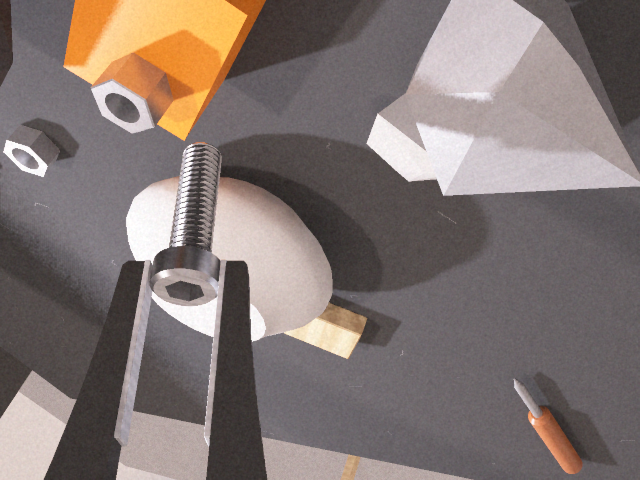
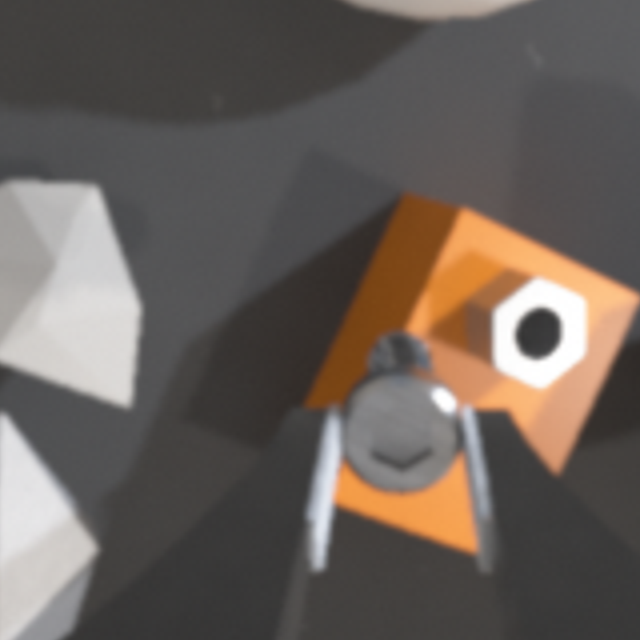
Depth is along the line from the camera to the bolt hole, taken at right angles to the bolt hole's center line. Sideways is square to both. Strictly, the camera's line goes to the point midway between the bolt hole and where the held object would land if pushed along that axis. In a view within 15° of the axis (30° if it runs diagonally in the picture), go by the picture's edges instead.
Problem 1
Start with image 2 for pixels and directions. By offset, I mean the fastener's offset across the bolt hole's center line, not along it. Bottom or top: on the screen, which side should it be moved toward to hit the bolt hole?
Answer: top

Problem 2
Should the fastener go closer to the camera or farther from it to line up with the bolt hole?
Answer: Farther

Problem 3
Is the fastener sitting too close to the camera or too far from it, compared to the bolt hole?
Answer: Too close

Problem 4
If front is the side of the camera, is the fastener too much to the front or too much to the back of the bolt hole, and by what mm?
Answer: Too much to the front, 24.1 mm.

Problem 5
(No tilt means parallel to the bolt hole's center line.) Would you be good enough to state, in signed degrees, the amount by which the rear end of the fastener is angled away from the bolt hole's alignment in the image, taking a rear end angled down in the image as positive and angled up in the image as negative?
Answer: +9.7°

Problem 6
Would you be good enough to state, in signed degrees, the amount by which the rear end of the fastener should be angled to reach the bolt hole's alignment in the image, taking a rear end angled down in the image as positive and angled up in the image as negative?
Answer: -9.7°

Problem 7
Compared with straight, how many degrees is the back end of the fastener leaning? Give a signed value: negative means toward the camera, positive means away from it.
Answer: -17.4°

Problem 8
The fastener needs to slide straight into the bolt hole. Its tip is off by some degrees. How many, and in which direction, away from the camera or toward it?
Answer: 17.4 degrees, away from the camera.
